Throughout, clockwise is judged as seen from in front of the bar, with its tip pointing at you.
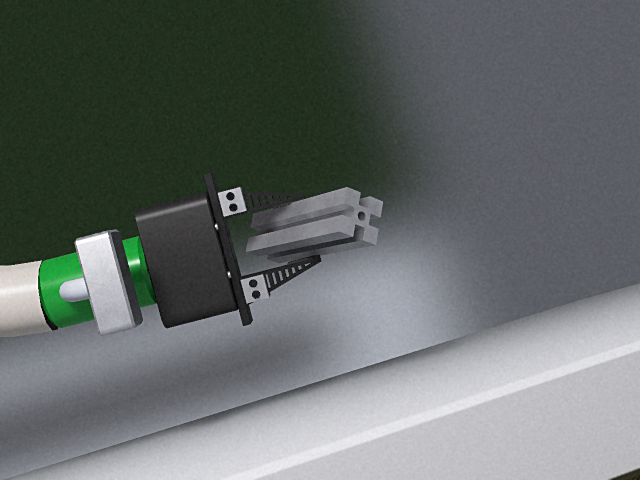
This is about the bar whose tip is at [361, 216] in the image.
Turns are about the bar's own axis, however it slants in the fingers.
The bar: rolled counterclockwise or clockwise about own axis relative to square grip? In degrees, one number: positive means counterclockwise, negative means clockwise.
-30
